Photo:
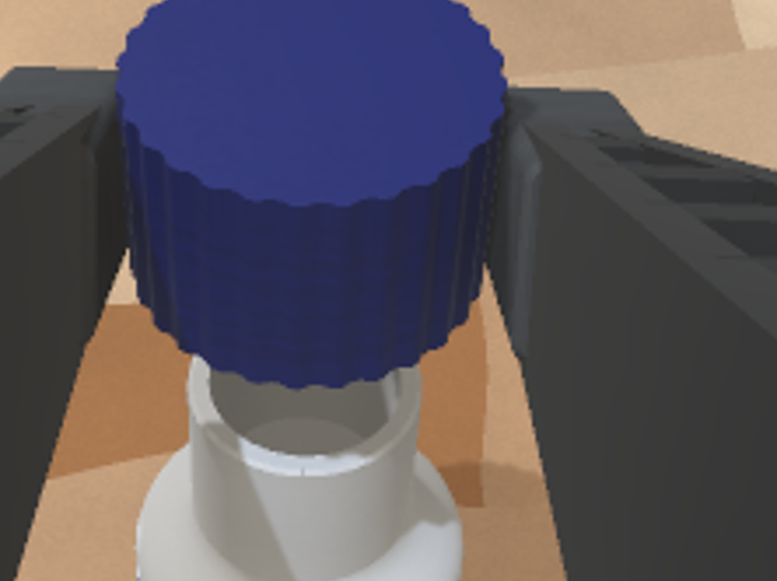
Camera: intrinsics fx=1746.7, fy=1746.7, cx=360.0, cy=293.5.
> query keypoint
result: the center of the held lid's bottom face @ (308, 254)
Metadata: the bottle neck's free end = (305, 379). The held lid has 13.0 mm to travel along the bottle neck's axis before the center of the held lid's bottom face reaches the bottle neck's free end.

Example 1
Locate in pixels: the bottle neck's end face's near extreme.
(302, 473)
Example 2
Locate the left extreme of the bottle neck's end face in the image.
(187, 376)
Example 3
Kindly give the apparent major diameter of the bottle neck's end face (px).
234
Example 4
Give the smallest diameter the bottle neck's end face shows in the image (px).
178
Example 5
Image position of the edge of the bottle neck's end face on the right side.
(422, 383)
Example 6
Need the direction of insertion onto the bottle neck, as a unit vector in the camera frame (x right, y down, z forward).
[-0.04, 0.68, 0.73]
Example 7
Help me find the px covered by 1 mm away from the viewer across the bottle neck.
9.8
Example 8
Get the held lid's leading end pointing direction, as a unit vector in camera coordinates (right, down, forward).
[-0.04, 0.69, 0.73]
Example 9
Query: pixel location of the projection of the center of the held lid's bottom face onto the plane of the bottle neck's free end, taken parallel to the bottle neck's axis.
(304, 371)
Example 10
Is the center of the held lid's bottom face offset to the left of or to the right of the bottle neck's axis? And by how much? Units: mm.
0.1 mm left
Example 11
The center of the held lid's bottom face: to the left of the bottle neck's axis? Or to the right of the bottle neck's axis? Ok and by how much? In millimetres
0.1 mm left
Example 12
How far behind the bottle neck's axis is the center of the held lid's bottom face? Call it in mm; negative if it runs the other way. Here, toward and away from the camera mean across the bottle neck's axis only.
0.9
